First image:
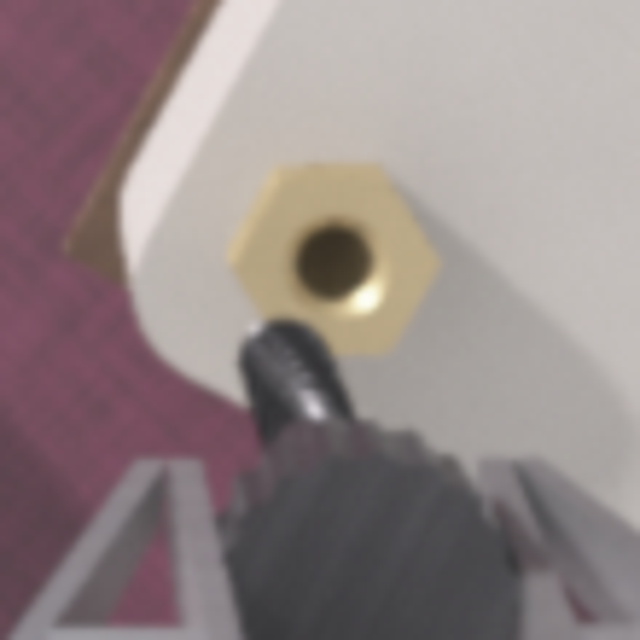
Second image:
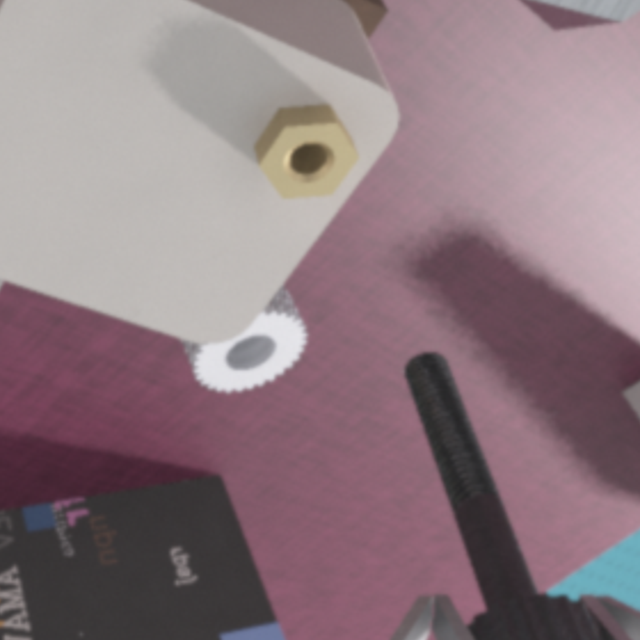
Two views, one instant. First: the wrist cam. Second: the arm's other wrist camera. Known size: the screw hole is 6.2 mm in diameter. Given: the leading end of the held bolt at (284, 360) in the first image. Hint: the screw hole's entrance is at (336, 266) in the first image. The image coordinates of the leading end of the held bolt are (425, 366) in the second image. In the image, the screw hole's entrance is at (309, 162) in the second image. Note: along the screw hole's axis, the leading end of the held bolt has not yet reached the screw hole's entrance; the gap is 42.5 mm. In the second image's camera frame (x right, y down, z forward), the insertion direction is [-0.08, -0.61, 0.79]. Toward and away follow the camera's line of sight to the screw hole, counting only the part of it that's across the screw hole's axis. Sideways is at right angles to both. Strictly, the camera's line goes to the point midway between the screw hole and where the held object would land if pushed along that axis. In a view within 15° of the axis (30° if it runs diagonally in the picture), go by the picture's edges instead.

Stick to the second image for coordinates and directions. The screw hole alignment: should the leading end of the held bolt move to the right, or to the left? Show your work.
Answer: Tip at (425, 366), screw hole at (309, 162)
Gap along the axis ≈ 42.5 mm
Pushed straight in, it lands at (355, 177)
Its miss has a component of 38.4 px to the right
Scale that way ≈ 6.33 px/mm
Offset = 38.4 / 6.33 = 6.1 mm
Final answer: left

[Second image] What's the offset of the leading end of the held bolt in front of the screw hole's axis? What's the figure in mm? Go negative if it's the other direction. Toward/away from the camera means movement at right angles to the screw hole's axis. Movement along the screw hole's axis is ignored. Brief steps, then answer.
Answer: The second image: tip at (425, 366), screw hole at (309, 162)
The first image: tip at (284, 360), screw hole at (336, 266)
Let g be the gap along the axis, d the offset away from the second image's camera, and s the offset to the right in the second image
s ≈ 6.1 mm
In the second image it looks 30.2 mm out along the axis: 0.6 g + 0.8 d - 0.02 s = 30.2
In the first image it looks 4.0 mm out along the axis: 0.24 g - 0.97 d - 0.09 s = 4.0
Solving: g = 42.7 mm, d = 5.9 mm
Final answer: -5.9
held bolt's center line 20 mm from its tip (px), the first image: (316, 450)
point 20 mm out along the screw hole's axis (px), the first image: (366, 328)
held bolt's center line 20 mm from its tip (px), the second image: (470, 488)
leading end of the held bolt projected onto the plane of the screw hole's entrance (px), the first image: (235, 222)

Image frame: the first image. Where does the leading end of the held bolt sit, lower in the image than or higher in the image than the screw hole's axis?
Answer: higher

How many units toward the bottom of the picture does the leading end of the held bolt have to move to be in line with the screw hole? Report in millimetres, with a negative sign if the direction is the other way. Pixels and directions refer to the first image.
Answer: +3.4
